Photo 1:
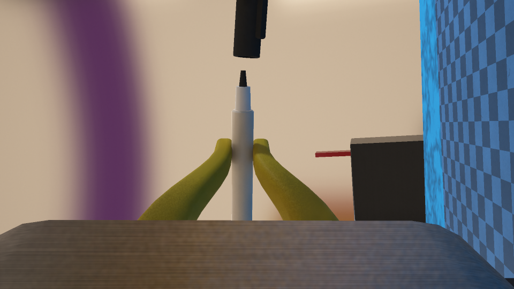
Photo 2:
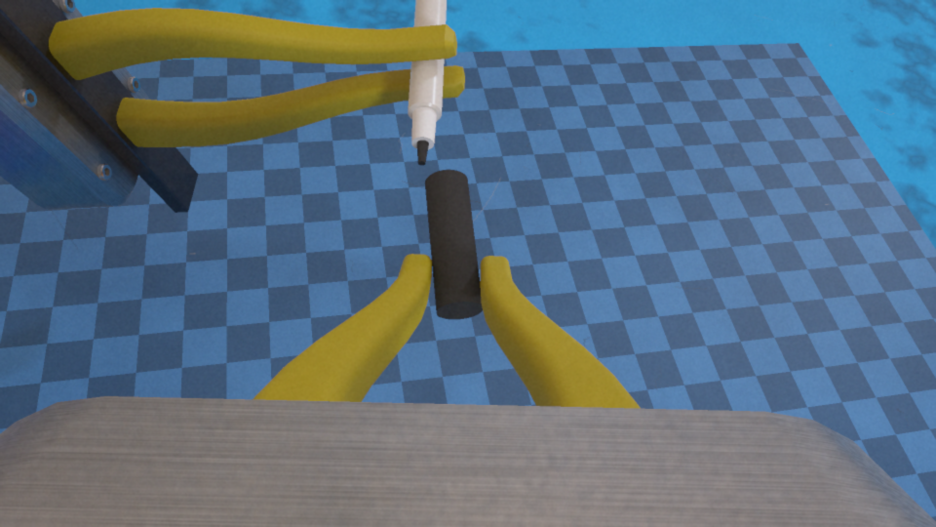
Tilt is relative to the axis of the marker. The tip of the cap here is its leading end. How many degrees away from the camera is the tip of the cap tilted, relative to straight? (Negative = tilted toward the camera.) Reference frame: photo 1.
-6°

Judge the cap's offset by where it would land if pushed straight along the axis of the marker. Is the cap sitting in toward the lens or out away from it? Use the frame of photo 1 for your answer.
out

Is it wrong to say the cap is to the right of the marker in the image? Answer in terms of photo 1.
No

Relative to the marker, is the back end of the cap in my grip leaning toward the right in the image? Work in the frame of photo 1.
Yes

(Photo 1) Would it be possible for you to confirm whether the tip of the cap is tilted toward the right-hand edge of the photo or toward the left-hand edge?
It is tilted toward the left-hand edge.
